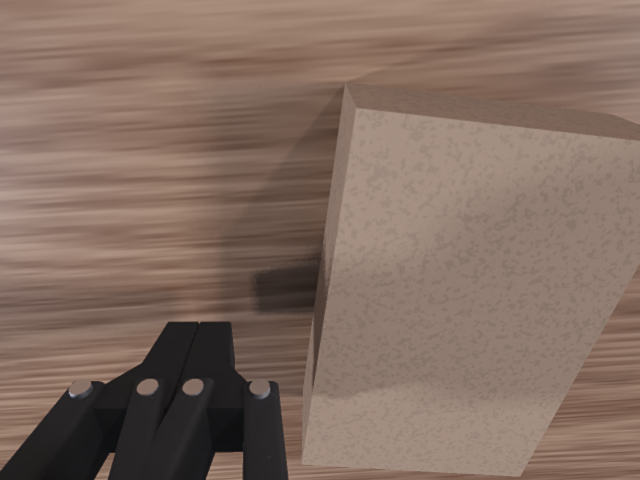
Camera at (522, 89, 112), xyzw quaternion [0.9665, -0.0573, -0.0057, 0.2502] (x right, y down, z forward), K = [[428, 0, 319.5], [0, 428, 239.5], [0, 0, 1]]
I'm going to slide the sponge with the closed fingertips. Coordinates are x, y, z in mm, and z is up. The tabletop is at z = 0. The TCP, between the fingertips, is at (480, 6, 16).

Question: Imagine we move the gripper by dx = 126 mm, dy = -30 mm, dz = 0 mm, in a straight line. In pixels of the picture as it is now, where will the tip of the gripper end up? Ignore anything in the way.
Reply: (616, 375)

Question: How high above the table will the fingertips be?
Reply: 16 mm

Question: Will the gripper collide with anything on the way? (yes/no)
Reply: yes
